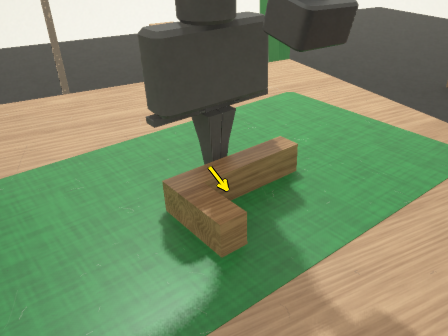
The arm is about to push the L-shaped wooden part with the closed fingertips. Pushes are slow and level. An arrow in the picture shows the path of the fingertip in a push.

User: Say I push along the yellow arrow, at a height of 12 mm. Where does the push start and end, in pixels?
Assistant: From (210, 168) to (226, 189)

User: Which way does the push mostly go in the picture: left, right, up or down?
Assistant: down

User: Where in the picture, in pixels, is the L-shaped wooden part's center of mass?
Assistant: (229, 186)

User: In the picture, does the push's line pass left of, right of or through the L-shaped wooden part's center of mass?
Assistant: Through it

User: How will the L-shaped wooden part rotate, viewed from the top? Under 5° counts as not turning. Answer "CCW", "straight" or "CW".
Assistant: straight
